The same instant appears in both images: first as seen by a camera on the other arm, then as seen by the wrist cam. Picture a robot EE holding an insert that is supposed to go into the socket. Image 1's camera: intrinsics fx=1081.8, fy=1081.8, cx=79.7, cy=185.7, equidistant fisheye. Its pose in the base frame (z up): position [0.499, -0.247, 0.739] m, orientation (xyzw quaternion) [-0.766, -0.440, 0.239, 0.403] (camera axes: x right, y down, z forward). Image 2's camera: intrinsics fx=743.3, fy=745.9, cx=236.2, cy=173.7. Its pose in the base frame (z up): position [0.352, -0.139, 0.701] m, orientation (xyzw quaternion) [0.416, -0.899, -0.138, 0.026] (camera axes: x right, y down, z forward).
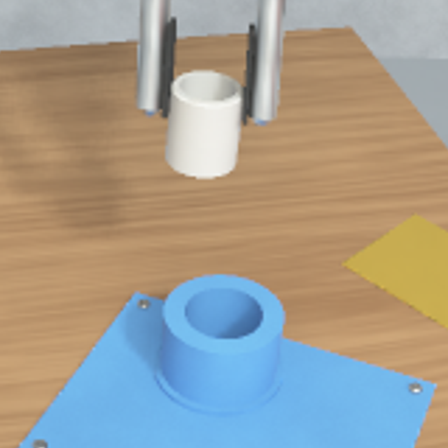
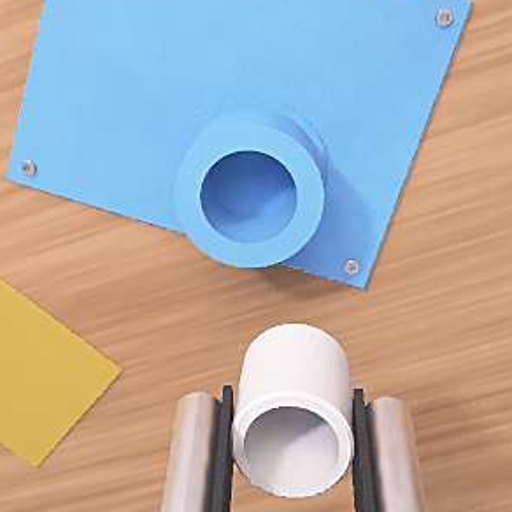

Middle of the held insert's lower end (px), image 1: [200, 158]
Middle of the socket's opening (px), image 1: [224, 312]
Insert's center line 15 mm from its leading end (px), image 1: [205, 111]
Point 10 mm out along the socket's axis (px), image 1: [226, 285]
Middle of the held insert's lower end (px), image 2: [295, 371]
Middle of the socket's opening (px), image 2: [248, 197]
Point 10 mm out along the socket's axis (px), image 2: [246, 211]
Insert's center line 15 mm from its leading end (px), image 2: [292, 419]
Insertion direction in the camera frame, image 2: [0.07, -0.27, 0.96]
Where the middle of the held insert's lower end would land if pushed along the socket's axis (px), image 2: [294, 290]
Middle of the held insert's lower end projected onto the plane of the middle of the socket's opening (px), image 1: [194, 260]
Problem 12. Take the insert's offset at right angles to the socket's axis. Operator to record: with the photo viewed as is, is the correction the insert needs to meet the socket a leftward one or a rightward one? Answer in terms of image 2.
Leftward
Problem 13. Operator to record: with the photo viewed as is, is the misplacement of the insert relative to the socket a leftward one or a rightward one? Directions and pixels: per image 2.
Rightward
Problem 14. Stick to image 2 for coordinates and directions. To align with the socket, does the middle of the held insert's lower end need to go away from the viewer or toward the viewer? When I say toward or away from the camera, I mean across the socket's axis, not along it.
Toward
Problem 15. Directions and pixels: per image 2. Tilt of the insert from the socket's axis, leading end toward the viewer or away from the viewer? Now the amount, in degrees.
Toward, 1 degree
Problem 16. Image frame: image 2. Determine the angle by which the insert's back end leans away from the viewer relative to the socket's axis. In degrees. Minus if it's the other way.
1
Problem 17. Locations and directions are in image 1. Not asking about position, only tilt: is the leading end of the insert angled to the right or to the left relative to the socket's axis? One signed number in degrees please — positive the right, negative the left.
-2
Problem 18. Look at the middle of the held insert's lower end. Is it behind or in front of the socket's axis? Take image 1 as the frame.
Behind
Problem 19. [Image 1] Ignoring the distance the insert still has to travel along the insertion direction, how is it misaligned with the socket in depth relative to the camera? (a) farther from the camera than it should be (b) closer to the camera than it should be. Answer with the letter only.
a
